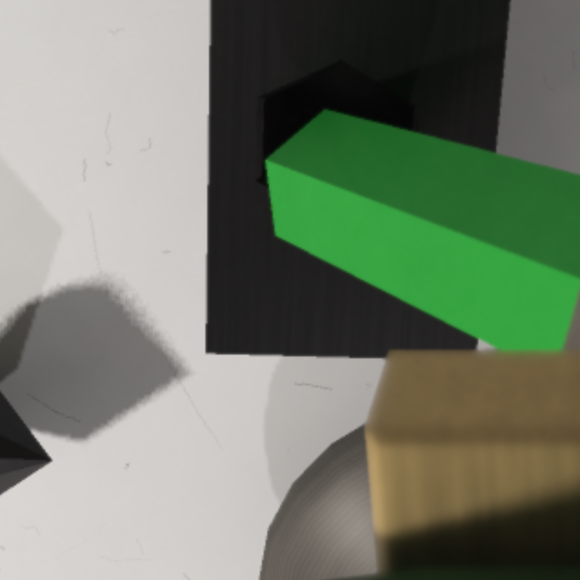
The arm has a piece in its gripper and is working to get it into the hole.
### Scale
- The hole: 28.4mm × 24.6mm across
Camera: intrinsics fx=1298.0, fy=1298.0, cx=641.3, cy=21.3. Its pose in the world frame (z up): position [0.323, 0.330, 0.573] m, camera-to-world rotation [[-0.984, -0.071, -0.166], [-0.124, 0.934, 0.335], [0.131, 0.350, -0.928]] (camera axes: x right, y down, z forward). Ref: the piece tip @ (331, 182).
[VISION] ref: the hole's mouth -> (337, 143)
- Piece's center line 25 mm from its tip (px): (396, 206)
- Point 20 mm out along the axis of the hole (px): (326, 200)
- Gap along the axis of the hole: 9.0 mm
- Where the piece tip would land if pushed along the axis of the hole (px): (336, 157)
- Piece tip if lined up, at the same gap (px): (332, 168)

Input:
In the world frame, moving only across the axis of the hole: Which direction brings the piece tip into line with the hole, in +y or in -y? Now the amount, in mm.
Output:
2.6 mm -y

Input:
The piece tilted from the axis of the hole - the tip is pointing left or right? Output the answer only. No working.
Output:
Left

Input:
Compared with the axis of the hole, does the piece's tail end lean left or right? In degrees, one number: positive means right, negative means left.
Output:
23

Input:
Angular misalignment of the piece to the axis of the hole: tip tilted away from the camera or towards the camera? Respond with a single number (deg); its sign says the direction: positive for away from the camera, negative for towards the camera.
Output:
23

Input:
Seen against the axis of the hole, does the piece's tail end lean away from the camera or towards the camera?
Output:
Towards

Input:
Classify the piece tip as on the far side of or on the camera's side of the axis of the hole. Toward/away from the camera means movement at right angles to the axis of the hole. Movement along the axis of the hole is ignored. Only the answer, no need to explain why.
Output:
Far side

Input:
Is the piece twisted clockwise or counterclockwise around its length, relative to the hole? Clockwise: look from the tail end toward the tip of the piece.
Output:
Counterclockwise

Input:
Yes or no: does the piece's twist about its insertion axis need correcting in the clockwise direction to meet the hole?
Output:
Yes

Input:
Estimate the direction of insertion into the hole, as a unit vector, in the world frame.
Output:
[0.00, 0.00, -1.00]

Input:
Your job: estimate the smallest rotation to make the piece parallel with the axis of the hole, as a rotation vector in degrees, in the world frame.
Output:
[-19, 26, 0]
